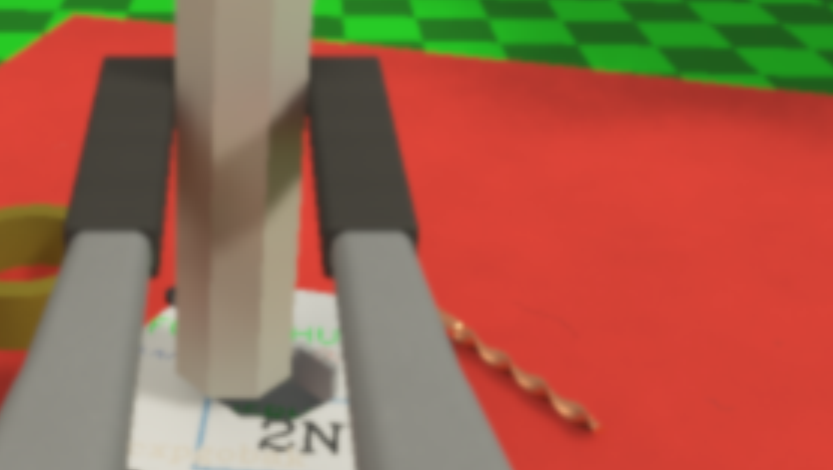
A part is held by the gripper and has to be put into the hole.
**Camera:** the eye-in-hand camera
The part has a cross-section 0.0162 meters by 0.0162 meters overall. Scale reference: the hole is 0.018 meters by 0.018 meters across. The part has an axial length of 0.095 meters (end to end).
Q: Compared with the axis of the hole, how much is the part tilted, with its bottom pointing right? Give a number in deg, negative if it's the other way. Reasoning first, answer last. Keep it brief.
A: Bottom at [233, 358]
50 mm back along its center line: [242, 46]
If it were straight, that would be at [234, 31]
The difference has a component of 8.3 px right
At about 7.92 px/mm, that's 8.3 / 7.92 = 1.0 mm
Its back end leans asin(1.0 / 50) = 1° that way, so its bottom points left
Answer: -1
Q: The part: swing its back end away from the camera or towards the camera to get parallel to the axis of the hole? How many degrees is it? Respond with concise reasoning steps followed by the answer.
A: If it were straight, the part would be seen about 55° from end-on
It's seen about 49° from end-on
Its back end leans 55 - 49 = 6° towards the camera, so its bottom points away from the camera
Answer: 6 degrees away
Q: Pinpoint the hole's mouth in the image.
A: [271, 376]
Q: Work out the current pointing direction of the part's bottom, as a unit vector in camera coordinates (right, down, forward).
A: [-0.03, 0.88, 0.47]
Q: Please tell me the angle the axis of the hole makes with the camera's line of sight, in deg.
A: 54
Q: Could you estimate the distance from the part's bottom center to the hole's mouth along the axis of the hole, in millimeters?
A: 3.8
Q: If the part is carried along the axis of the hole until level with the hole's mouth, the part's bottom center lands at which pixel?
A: [233, 380]
